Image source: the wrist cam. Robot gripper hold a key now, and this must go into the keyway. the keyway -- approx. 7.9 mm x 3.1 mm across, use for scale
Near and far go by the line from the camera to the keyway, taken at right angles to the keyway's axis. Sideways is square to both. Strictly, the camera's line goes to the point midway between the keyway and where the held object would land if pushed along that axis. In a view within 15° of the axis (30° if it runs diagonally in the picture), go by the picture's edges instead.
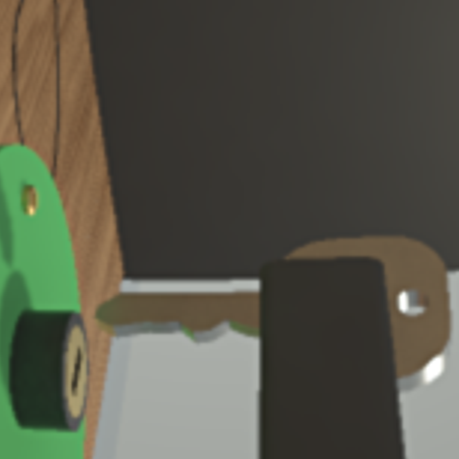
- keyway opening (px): (76, 371)
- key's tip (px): (98, 317)
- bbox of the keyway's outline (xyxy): [70, 343, 81, 399]
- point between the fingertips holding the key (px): (320, 287)
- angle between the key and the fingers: 86 deg
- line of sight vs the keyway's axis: 78 deg
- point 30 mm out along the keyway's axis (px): (291, 373)
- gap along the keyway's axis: 3.2 mm
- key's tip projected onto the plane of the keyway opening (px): (75, 316)
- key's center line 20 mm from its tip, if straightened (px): (240, 318)
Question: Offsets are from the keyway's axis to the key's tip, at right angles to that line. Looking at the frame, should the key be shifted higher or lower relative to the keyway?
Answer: Lower
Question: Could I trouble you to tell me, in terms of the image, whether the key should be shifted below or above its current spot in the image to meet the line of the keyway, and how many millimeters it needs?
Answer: Below, 7.9 mm
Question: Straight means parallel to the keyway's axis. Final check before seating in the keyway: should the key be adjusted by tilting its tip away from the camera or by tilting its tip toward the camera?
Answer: It should be adjusted by tilting its tip 8° toward the camera.
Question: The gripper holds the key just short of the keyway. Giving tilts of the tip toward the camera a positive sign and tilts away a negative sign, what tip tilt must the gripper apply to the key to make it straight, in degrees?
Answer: +8°
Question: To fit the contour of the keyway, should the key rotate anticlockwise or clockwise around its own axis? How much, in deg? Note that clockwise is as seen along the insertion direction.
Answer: Unclear from this view: probably between 25 deg clockwise and 3 deg anticlockwise. A closer look or another angle would help.
